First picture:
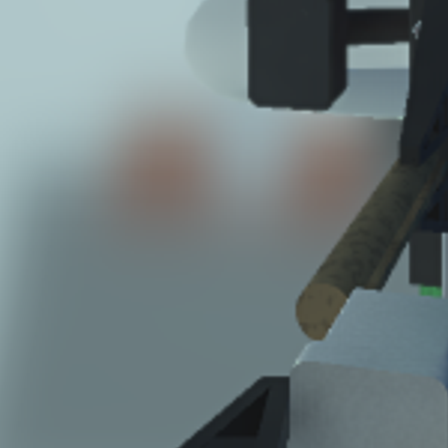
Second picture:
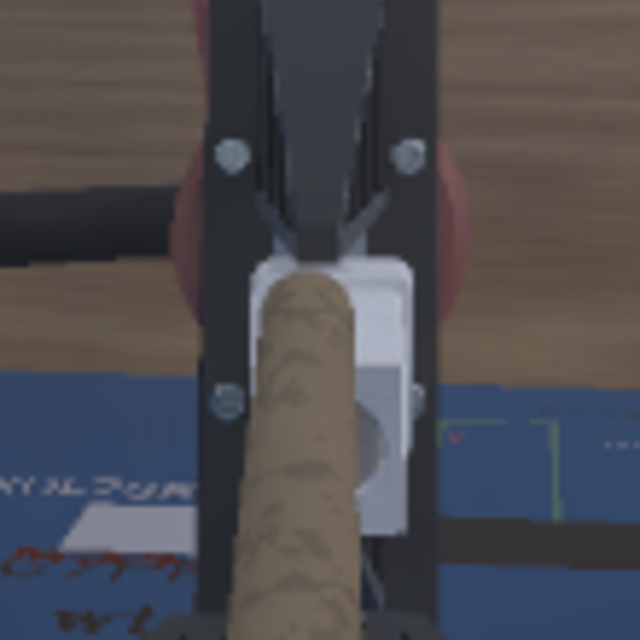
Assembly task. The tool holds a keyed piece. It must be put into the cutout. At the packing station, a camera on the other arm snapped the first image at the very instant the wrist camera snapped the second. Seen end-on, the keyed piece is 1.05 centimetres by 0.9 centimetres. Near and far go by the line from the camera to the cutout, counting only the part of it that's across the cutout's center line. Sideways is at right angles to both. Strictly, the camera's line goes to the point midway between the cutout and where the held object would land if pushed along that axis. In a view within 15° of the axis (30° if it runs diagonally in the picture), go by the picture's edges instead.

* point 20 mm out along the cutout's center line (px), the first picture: [434, 281]
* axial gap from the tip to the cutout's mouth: 0.2 mm
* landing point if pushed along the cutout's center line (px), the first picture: [323, 314]
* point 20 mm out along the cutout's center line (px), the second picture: [331, 556]
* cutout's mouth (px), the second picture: [331, 450]
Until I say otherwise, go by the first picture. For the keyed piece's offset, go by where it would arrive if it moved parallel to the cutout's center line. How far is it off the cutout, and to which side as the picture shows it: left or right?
12.7 mm to the left
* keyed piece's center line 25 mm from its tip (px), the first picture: [366, 246]
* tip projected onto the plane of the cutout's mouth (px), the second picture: [306, 316]
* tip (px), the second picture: [306, 316]
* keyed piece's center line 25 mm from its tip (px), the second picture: [302, 432]
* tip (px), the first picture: [324, 313]
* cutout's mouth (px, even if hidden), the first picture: [409, 341]
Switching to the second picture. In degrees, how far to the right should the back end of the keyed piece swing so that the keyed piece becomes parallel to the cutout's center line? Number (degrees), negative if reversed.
0.0
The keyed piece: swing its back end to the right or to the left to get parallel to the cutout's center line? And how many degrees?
0.0°
